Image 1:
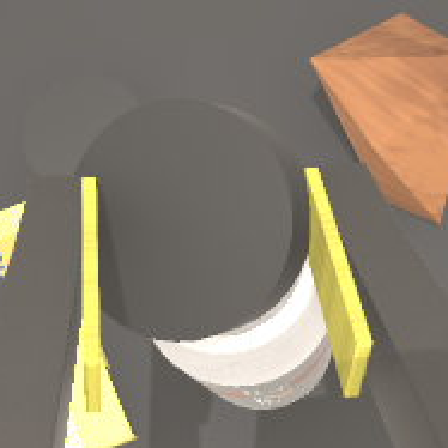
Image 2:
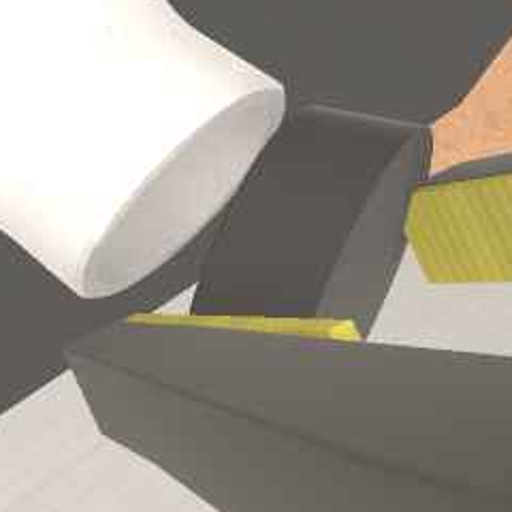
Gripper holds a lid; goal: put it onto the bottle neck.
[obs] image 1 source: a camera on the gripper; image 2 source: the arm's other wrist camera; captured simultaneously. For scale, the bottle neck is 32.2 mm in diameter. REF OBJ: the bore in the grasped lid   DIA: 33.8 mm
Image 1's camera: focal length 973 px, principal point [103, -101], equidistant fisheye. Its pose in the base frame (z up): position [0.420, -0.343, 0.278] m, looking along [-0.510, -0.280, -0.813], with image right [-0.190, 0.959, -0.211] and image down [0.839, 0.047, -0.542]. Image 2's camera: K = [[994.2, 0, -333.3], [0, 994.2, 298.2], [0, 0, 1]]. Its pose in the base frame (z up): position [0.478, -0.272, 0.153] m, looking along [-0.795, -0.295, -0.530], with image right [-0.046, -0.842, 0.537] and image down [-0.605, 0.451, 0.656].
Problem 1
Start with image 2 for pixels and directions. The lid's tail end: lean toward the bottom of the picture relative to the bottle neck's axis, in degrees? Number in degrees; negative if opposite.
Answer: -21
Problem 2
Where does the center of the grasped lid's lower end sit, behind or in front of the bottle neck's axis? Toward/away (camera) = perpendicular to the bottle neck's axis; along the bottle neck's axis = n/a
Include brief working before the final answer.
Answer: Image 2: leading end at [253, 261], bottle neck at [182, 199]
Image 1: leading end at [201, 219], bottle neck at [223, 259]
Let g be the gap along the axis, d the offset away from image 2's camera, and s the offset downward in image 2
s ≈ 0.8 mm
In image 2 it looks 10.7 mm out along the axis: 0.96 g + 0.28 d = 10.7
In image 1 it looks 7.5 mm out along the axis: 0.23 g + 0.95 d + 0.21 s = 7.5
Solving: g = 9.6 mm, d = 5.4 mm
So: Behind
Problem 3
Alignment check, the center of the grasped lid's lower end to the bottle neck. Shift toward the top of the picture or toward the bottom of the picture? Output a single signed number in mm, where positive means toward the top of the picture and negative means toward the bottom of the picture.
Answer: 0.8
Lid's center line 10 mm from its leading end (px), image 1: [176, 220]
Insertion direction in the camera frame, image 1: [0.21, 0.54, 0.81]
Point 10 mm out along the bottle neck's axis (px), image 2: [253, 252]
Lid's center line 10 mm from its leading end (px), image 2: [348, 289]
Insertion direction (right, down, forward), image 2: [-0.54, -0.66, 0.53]
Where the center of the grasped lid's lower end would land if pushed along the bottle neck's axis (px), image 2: [187, 212]
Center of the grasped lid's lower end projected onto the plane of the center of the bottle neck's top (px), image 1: [208, 232]
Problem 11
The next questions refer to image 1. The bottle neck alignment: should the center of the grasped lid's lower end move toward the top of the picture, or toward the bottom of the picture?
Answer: Down
